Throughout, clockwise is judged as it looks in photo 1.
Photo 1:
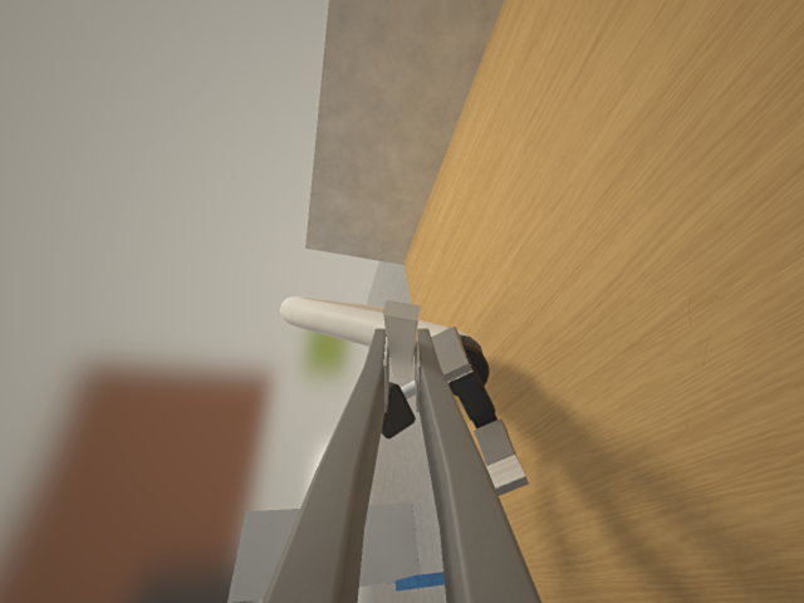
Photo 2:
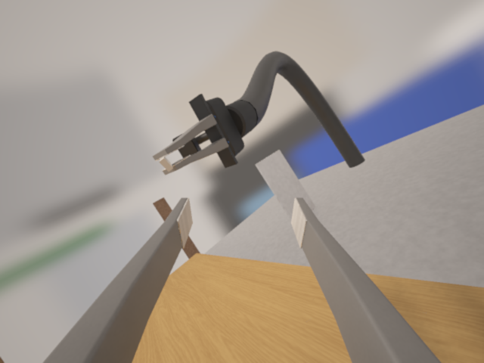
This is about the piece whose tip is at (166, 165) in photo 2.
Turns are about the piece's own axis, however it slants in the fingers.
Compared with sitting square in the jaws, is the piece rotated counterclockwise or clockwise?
clockwise
